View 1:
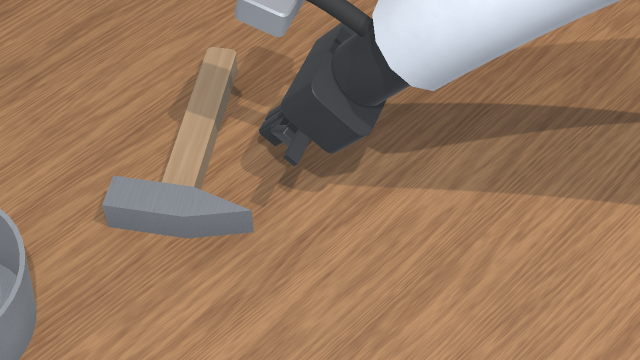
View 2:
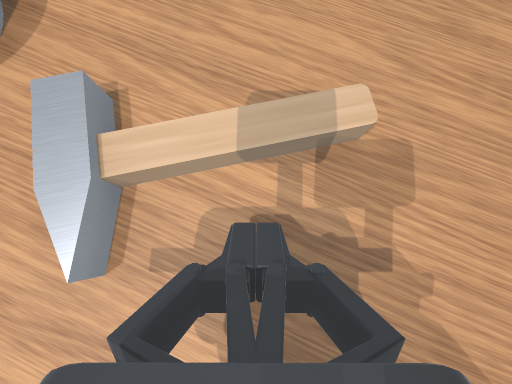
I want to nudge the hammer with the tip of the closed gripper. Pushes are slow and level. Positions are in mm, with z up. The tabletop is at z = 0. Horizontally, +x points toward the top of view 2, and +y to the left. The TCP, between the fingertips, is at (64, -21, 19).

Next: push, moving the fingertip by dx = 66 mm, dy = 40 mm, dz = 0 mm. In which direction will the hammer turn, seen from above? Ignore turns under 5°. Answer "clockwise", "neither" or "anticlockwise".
anticlockwise
